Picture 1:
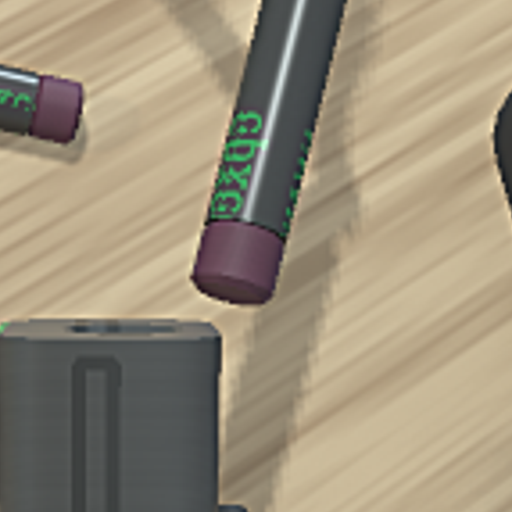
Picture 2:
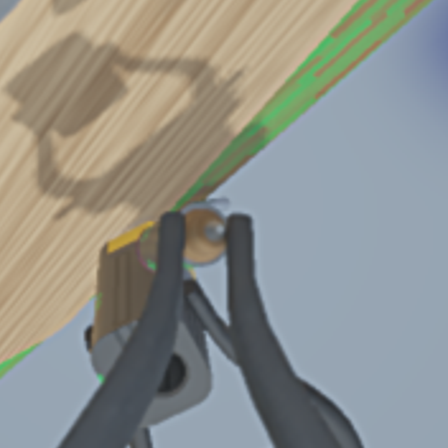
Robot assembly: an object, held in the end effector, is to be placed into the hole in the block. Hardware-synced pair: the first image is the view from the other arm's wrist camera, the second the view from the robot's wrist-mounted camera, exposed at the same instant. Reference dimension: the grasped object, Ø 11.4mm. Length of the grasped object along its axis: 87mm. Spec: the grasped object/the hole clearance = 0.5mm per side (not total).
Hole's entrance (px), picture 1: [122, 329]
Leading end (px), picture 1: [229, 294]
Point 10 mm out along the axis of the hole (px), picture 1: [123, 241]
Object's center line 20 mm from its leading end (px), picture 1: [265, 154]
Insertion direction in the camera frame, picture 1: [0.00, 0.98, 0.19]
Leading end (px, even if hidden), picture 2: [159, 248]
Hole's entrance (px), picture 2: [161, 373]
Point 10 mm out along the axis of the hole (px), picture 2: [162, 391]
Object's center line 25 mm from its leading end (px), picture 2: [172, 244]
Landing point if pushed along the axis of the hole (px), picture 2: [158, 245]
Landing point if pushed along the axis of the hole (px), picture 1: [229, 310]

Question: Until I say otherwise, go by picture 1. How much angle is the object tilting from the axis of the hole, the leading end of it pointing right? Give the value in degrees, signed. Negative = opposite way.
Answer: -13.3

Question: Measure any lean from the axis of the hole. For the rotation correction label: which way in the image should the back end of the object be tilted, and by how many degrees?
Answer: Left, 13.3°

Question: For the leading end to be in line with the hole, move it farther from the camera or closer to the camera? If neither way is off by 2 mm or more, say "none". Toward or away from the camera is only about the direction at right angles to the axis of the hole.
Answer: Closer

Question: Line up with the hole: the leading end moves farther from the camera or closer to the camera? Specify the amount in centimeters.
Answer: 3.1 cm closer

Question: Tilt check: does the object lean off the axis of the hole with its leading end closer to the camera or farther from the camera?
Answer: Closer

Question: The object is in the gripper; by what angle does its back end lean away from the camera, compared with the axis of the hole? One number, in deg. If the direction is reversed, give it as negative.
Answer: 17.6

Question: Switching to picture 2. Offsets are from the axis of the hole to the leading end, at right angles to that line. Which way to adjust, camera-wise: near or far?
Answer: Far.

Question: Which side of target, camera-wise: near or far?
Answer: Near.
